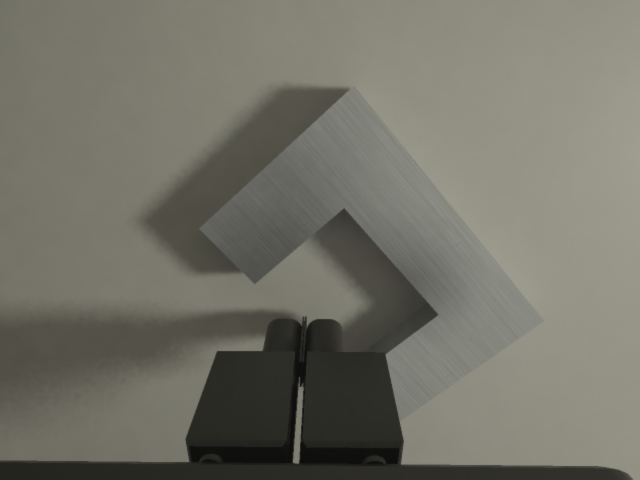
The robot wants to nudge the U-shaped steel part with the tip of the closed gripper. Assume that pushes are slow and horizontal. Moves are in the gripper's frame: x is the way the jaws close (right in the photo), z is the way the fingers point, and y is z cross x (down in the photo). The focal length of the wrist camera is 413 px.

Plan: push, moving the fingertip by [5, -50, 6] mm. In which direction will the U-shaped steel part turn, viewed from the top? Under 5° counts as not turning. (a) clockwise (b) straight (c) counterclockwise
a

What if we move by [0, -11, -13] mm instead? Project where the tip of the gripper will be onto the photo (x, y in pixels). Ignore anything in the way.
[302, 324]

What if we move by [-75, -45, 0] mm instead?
[64, 206]

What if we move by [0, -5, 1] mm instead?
[304, 314]

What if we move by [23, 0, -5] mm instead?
[369, 337]

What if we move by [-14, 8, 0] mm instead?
[266, 346]
